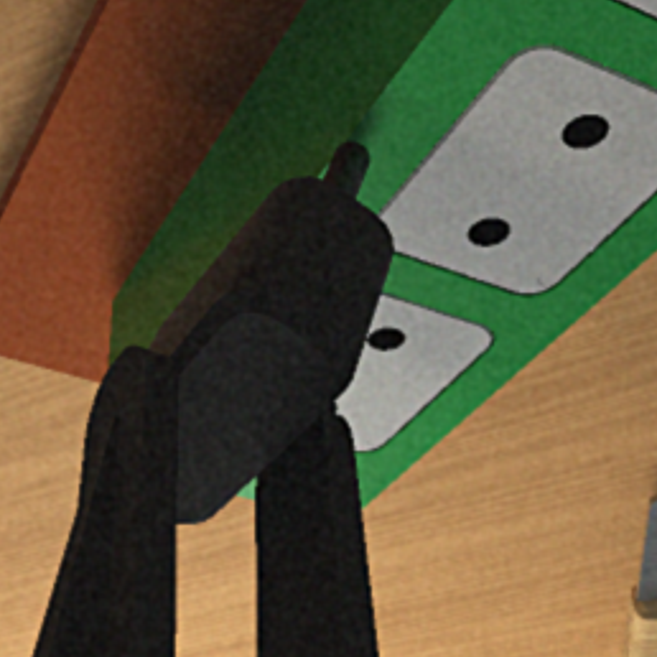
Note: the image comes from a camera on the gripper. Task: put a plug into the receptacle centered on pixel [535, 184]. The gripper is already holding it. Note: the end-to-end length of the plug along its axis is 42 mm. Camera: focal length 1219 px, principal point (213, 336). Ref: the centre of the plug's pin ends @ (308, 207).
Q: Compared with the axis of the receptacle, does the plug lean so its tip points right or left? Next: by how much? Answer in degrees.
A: Right, 13 degrees
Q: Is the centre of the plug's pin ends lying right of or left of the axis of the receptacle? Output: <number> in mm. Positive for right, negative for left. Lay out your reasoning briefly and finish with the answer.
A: Tip at (308, 207), receptacle at (535, 184)
Gap along the axis ≈ 1.3 mm
Pushed straight in, it lands at (308, 199)
Its miss has a component of 226.6 px left
Scale that way ≈ 8.26 px/mm
Offset = 226.6 / 8.26 = 27.4 mm
=> -27.4
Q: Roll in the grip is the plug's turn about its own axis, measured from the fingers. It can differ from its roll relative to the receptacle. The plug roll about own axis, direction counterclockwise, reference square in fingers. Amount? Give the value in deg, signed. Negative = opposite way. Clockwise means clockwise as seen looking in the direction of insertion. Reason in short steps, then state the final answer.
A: Across its tip, its midline runs from (295, 197) to (322, 217)
Square in the fingers, that would run from (295, 197) to (322, 216)
So it's rolled about 1° clockwise
=> -1
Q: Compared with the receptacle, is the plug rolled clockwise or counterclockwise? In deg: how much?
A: Clockwise, 4 degrees
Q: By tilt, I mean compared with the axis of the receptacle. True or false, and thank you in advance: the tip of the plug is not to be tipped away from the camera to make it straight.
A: True
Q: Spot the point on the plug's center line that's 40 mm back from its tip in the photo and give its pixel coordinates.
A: (215, 414)
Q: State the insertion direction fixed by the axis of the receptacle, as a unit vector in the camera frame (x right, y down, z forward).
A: [0.00, -0.79, 0.62]
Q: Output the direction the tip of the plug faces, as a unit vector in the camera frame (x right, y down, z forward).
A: [0.29, -0.59, 0.75]
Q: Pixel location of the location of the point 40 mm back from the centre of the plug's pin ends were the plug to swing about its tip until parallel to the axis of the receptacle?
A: (327, 487)
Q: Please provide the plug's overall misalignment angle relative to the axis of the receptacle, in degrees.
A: 22 degrees
